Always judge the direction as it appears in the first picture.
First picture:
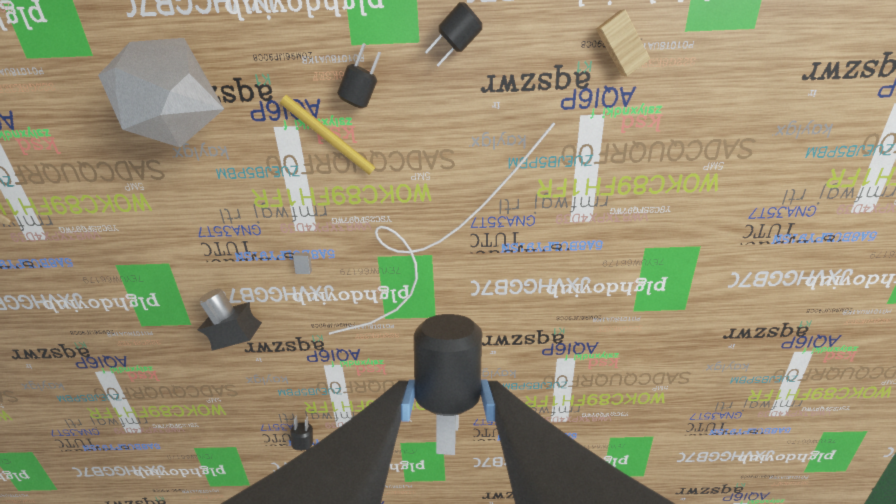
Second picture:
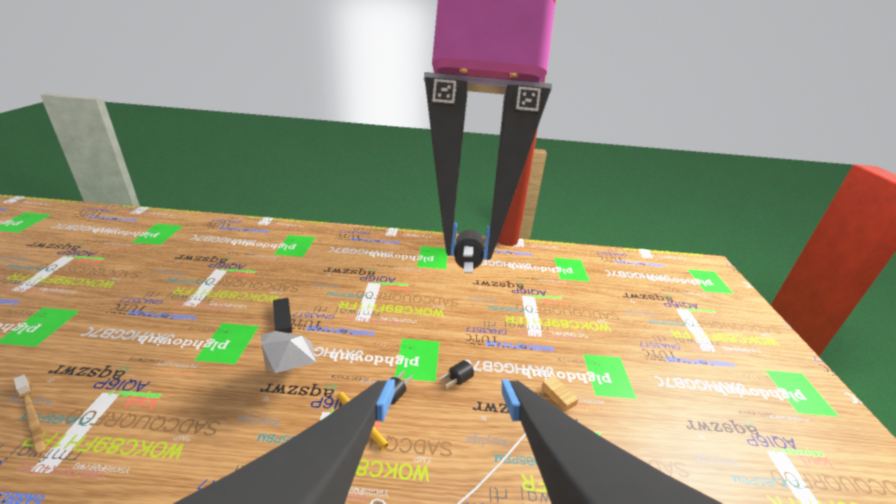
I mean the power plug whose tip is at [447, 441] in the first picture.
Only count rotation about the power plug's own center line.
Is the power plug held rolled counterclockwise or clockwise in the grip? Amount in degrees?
clockwise, 6°
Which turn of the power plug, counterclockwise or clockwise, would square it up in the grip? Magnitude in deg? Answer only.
counterclockwise, 6°
